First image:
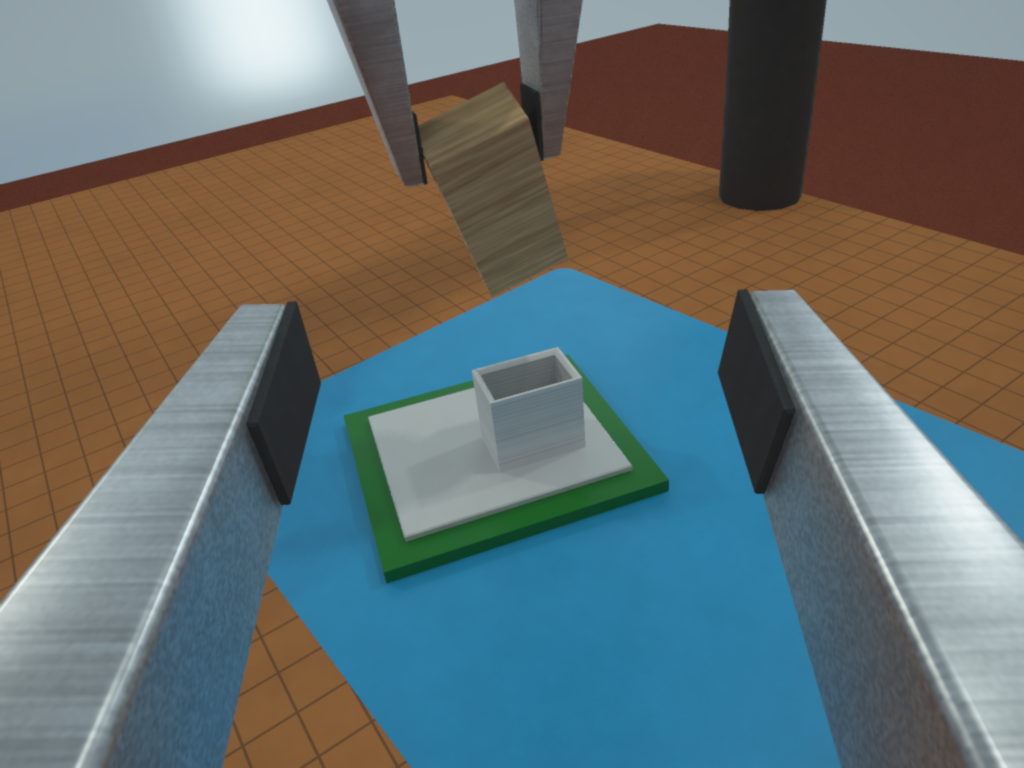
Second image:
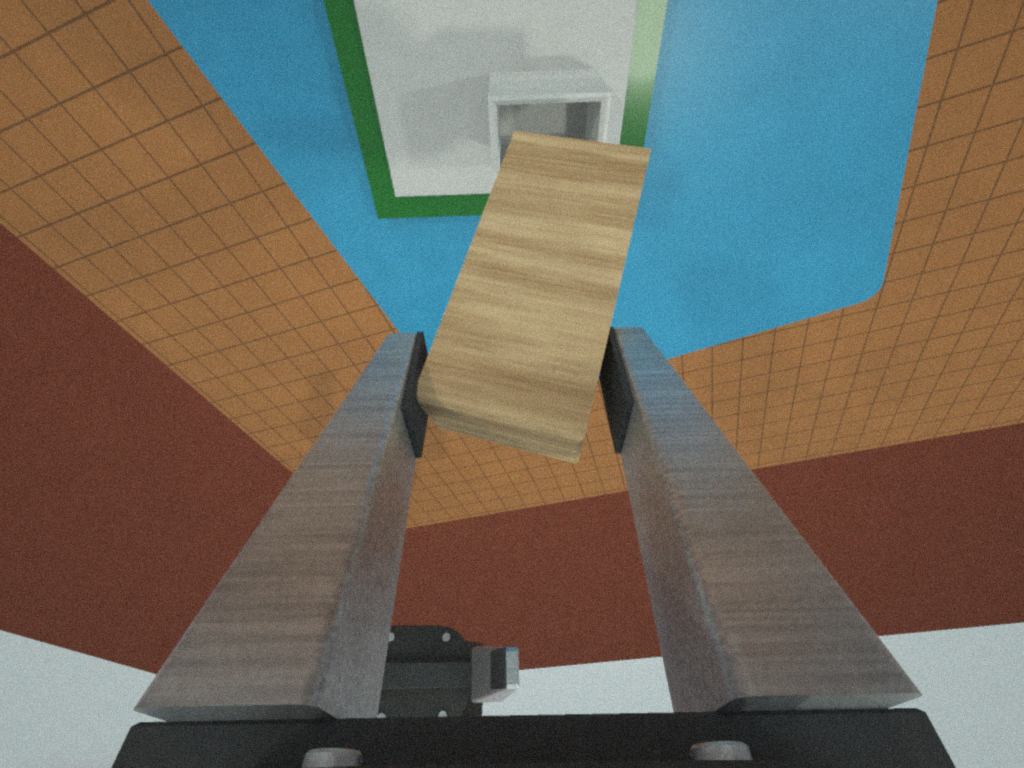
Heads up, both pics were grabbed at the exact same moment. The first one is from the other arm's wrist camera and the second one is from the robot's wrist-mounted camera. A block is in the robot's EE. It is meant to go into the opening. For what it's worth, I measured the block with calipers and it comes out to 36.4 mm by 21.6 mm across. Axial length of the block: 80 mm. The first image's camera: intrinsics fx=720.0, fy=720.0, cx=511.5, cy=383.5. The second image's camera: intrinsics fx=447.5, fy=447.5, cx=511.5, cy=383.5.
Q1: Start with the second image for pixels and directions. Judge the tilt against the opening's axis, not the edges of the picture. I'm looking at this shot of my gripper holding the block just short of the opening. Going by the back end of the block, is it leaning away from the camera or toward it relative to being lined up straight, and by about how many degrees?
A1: Away from the camera, 18°
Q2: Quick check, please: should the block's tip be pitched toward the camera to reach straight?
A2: No
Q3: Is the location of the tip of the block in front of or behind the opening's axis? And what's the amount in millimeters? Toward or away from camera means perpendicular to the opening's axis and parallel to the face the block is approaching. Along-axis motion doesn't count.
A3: In front, 5 mm
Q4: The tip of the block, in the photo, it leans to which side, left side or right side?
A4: right
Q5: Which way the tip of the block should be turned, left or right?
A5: It should be turned to the left.
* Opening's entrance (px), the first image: [525, 373]
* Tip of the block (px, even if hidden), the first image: [520, 261]
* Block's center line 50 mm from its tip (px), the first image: [490, 183]
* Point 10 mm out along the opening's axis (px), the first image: [524, 355]
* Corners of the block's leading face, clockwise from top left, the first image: [476, 263], [546, 227], [565, 258], [493, 295]
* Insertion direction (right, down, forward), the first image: [0.09, 0.82, 0.57]
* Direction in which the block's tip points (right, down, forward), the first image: [0.23, 0.44, 0.87]
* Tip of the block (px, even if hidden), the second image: [579, 170]
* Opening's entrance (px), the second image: [548, 139]
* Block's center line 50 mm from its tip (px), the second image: [534, 320]
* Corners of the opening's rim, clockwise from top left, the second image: [496, 106], [602, 102], [595, 170], [499, 173]
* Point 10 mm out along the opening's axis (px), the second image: [550, 148]
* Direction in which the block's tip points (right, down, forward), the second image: [0.27, -0.90, 0.34]
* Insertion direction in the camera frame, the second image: [-0.01, -0.70, 0.71]
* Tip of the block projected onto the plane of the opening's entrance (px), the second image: [562, 117]
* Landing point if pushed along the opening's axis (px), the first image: [530, 363]
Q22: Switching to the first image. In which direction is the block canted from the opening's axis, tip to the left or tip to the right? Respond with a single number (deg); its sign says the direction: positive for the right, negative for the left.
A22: +10
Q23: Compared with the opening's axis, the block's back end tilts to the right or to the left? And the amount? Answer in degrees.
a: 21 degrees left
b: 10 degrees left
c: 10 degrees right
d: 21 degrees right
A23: b
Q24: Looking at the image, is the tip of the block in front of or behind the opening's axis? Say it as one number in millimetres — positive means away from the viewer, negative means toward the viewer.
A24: +8
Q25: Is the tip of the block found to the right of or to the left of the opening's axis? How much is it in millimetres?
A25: Right, 3 mm
